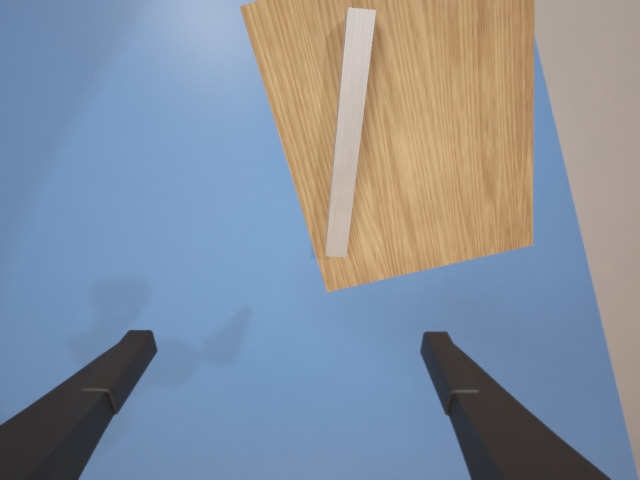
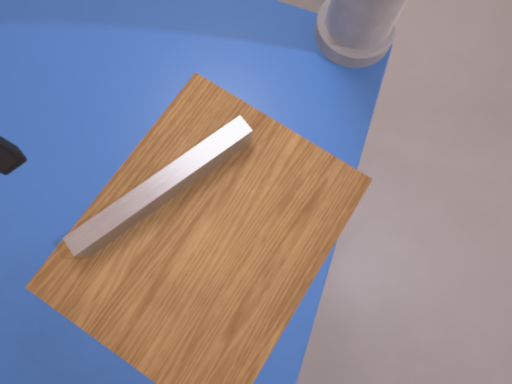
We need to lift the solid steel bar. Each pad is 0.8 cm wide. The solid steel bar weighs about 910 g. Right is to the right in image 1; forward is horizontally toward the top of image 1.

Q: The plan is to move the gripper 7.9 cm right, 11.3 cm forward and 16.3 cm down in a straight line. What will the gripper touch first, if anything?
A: Nothing
